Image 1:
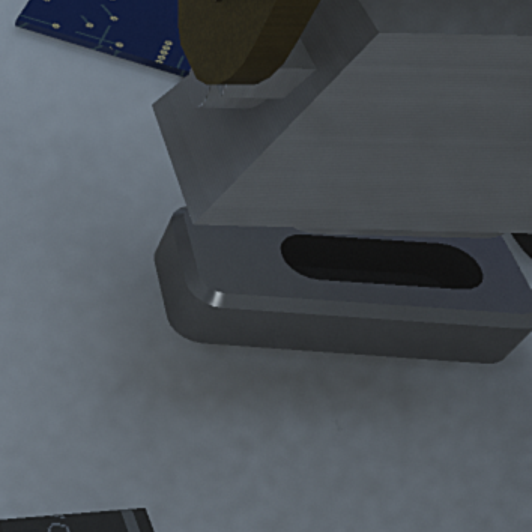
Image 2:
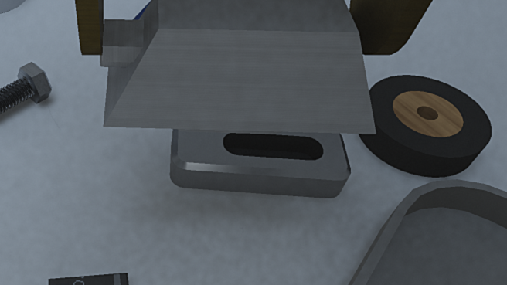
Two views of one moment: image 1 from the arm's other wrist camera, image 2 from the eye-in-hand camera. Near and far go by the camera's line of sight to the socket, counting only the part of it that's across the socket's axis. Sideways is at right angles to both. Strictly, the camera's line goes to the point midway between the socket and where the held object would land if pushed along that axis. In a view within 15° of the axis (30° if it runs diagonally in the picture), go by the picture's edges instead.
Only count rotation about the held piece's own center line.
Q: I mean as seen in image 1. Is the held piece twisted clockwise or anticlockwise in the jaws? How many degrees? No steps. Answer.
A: Clockwise, 2°
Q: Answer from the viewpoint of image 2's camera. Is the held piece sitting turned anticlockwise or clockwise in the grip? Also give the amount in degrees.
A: Clockwise, 2°
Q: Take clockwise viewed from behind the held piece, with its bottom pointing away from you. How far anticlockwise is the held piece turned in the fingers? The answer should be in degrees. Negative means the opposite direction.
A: -2
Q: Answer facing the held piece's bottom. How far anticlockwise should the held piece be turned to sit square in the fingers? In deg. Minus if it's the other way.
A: -2
